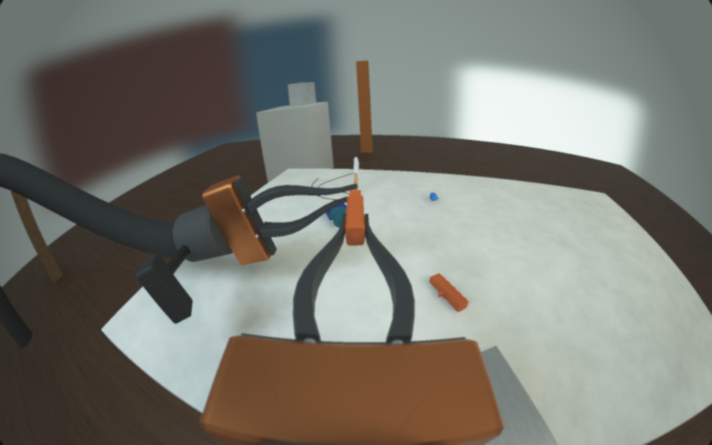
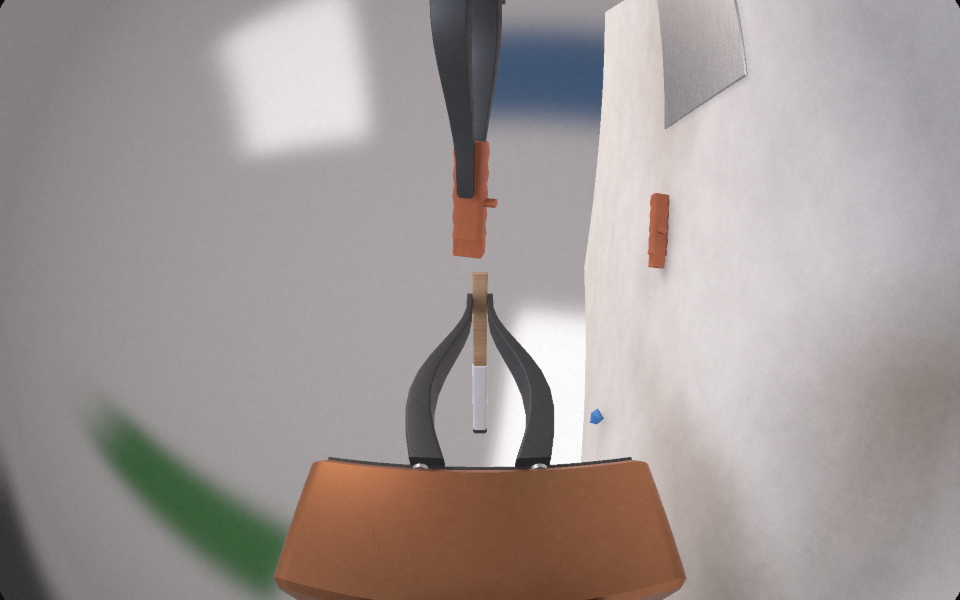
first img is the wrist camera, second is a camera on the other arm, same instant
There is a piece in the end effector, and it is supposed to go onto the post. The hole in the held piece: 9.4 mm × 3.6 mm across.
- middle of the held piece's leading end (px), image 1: (355,197)
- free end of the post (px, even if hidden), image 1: (355,199)
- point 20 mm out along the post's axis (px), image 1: (355,208)
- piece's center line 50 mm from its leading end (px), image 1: (355,228)
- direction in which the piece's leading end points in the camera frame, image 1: [0.00, -0.53, 0.85]
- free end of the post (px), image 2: (480,272)
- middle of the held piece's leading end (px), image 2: (469,254)
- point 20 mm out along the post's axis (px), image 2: (480,238)
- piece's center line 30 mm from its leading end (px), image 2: (470,200)
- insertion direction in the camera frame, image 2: [0.00, 0.88, 0.47]
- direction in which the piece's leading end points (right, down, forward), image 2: [-0.03, 0.88, 0.48]
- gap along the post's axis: 10.5 mm
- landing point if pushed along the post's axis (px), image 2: (469,271)
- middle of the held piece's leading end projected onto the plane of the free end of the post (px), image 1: (355,193)
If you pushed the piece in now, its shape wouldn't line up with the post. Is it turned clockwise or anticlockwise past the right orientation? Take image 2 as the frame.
It's turned clockwise past it.
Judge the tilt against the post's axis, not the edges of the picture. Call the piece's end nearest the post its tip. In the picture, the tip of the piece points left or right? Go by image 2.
left
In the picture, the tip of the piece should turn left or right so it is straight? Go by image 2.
right
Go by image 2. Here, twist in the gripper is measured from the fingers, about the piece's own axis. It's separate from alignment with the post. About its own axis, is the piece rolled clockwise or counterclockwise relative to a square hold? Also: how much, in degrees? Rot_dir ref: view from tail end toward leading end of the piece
counterclockwise, 3°
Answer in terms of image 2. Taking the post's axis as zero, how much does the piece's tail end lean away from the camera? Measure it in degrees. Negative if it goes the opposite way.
0
